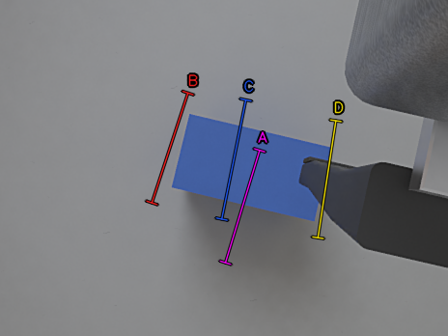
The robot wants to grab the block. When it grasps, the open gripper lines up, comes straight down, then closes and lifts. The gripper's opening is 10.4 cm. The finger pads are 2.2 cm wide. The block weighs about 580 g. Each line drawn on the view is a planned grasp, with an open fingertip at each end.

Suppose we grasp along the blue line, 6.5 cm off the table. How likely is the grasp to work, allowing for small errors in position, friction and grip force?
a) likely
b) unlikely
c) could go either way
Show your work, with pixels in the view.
Open fingertips: (221, 219) and (245, 99)
Way in: clear.
The fingers overlap it by 2.8 cm from their tips.
Width at the pads: 6.0 cm
Once gripped, the pads press on it head-on.
Weight: about 580 g
Center of mass: (249, 169), 1.5 cm horizontally from the middle of where it's gripped
The pads can hold that.
Answer: a
